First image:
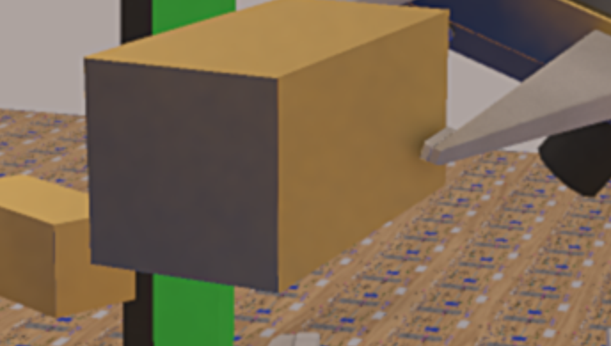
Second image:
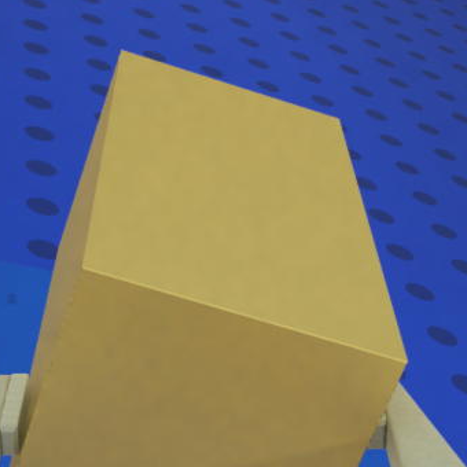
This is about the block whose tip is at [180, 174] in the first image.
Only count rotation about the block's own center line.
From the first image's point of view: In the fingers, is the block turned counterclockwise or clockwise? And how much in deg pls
19.0° counterclockwise
